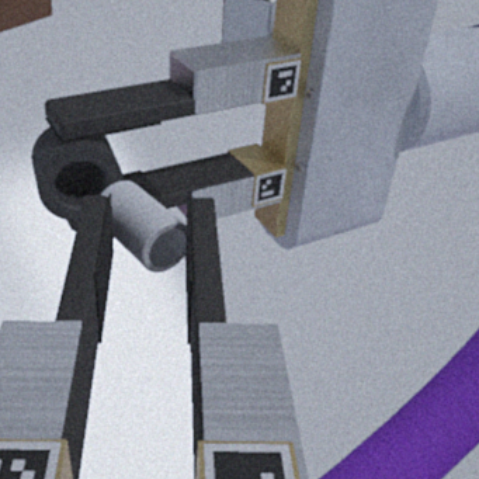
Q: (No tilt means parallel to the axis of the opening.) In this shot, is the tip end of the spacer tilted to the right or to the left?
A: It's tilted to the left.
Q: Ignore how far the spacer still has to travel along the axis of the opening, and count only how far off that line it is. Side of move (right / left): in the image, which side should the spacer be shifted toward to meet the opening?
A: Left
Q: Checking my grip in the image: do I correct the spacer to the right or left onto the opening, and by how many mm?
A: Left, 10 mm
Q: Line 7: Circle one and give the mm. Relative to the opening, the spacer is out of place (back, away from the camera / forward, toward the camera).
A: Forward, toward the camera, 5 mm
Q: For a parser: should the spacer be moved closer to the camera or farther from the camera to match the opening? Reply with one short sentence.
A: It should be moved farther from the camera.
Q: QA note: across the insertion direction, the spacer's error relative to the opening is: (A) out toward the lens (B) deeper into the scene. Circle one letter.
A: A
